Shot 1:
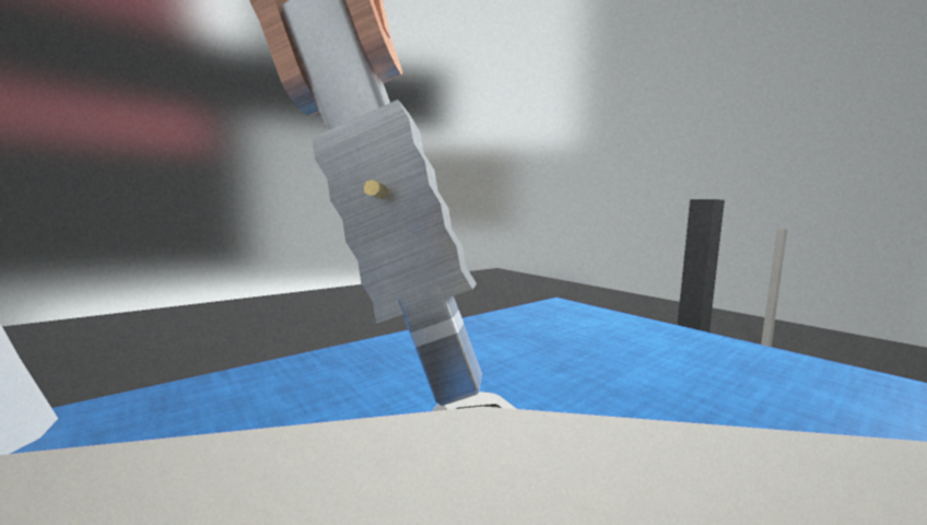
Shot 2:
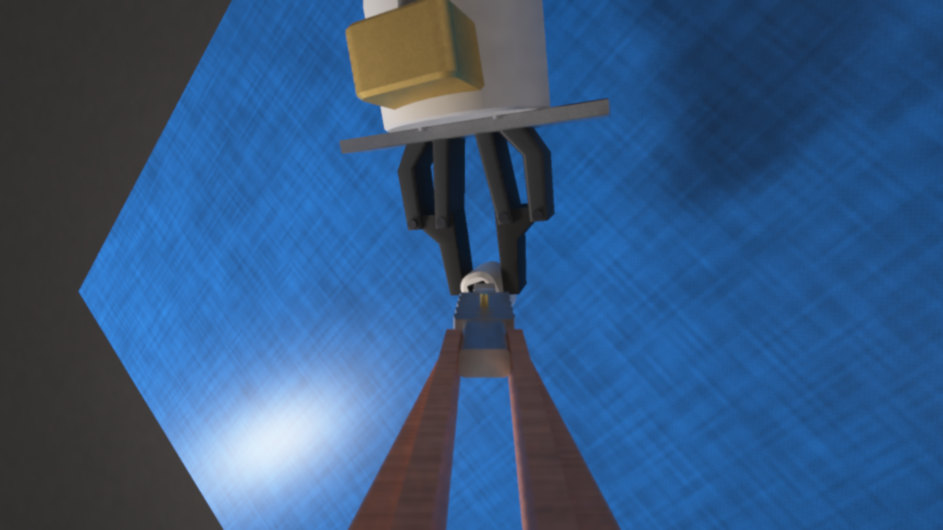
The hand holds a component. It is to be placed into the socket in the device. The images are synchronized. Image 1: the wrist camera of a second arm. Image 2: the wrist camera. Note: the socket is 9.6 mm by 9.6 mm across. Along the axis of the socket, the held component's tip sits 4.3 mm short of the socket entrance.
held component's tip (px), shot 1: (461, 392)
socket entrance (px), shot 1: (482, 412)
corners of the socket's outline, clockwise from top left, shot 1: (454, 407), (496, 403), (513, 417), (466, 422)
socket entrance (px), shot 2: (479, 292)
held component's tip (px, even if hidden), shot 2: (484, 292)
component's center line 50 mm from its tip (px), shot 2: (484, 324)
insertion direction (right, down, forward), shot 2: [0.32, -0.28, 0.91]
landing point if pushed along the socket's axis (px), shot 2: (487, 289)
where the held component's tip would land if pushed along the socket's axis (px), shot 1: (462, 414)
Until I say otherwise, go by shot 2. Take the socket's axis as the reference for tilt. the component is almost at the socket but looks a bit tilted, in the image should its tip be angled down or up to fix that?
its tip should be angled up.
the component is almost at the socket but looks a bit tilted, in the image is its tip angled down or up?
its tip is angled down.
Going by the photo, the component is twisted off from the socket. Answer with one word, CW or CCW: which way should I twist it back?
CCW
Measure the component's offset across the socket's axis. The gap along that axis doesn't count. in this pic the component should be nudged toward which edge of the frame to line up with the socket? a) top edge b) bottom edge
b
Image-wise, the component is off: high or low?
High
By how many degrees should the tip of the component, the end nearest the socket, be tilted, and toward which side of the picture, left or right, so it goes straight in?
18° to the right
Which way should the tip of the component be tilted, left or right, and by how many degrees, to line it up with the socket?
Right, 18 degrees
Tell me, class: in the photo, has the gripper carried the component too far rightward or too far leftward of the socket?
It has carried it too far rightward.
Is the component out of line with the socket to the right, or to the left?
right
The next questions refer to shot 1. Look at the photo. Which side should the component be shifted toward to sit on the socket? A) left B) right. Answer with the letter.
B
